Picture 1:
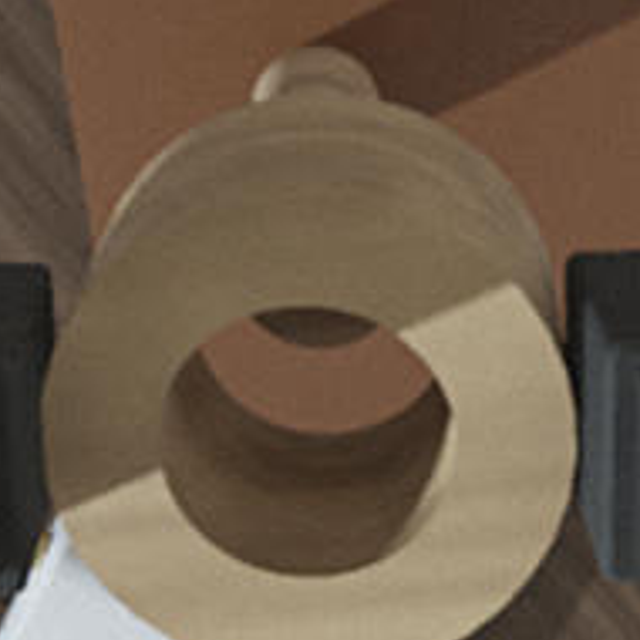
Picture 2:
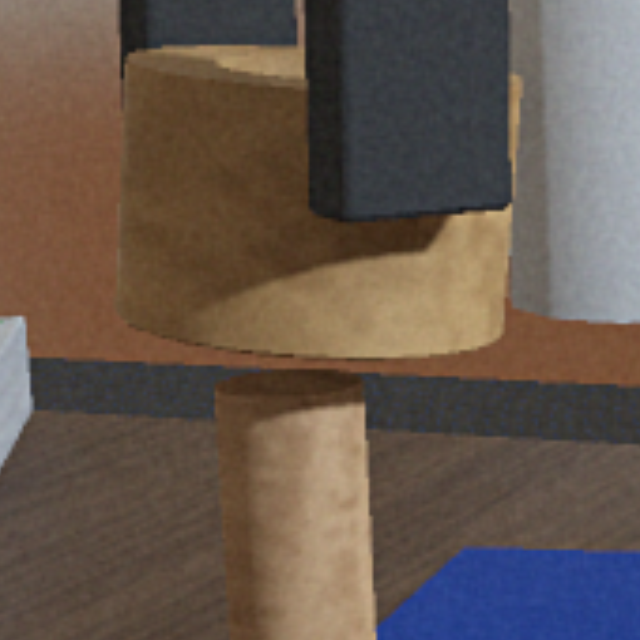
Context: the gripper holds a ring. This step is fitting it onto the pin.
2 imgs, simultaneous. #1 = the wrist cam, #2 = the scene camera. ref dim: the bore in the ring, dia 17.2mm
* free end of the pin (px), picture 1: (320, 265)
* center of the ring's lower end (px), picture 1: (323, 315)
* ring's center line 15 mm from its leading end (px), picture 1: (311, 409)
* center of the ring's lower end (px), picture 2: (309, 321)
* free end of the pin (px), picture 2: (288, 382)
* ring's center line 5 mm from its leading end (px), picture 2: (312, 258)
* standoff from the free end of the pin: 4.6 mm
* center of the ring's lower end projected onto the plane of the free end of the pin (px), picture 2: (312, 379)
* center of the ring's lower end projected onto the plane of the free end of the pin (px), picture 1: (322, 296)
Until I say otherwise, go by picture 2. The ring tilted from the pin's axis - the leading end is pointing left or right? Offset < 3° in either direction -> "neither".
left
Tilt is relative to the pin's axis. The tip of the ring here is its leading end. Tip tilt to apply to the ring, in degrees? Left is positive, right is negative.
-6°
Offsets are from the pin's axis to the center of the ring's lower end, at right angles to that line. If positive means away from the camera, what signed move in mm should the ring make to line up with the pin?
-1.0 mm
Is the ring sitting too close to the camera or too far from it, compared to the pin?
Too far
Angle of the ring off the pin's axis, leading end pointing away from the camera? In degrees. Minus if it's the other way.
1
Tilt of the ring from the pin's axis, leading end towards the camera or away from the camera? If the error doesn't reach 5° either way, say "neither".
neither
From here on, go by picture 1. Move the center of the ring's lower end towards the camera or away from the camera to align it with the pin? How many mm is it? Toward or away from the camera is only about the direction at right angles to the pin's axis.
towards, 2.1 mm
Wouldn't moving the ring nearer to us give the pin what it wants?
Yes
